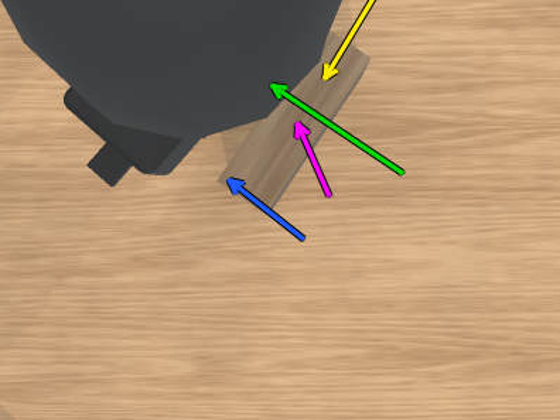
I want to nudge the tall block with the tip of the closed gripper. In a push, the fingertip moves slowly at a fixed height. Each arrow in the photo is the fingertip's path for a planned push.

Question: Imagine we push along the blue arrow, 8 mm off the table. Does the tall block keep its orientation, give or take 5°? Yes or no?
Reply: No
